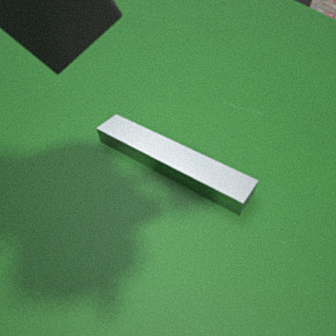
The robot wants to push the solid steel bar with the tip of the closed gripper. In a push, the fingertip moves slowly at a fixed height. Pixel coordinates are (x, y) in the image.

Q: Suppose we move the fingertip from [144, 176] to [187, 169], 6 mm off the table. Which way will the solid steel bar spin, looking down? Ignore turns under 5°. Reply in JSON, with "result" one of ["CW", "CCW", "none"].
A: {"result": "CCW"}
